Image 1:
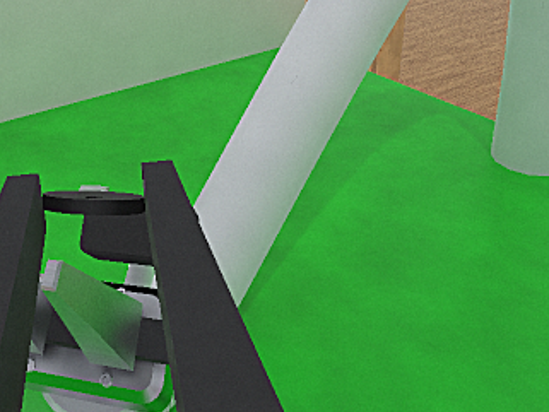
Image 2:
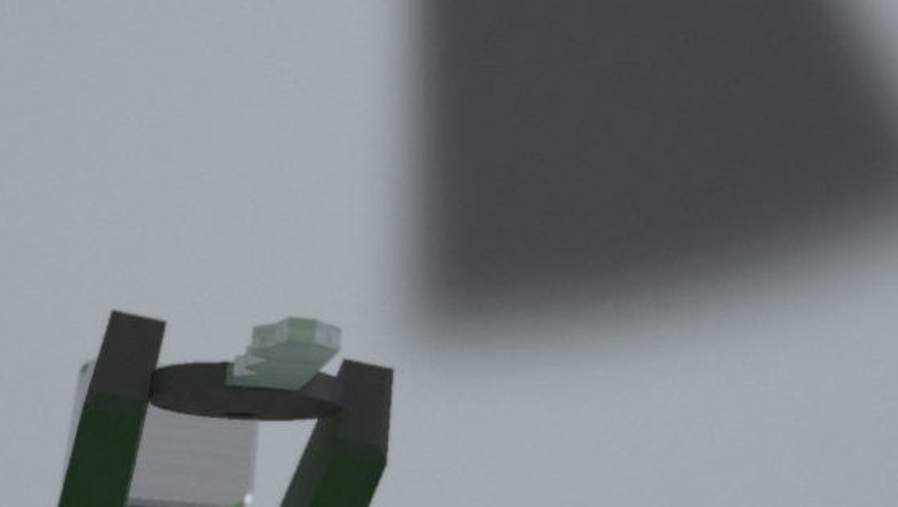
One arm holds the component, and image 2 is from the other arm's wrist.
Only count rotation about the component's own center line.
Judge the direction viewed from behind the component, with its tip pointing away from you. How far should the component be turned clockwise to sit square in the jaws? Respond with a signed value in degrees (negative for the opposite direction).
-8
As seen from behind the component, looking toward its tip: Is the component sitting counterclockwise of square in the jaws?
No
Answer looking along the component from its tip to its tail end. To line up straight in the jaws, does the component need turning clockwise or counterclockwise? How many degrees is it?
8° clockwise
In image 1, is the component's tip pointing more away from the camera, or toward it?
Away
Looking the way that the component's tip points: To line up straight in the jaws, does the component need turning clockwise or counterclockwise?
Counterclockwise
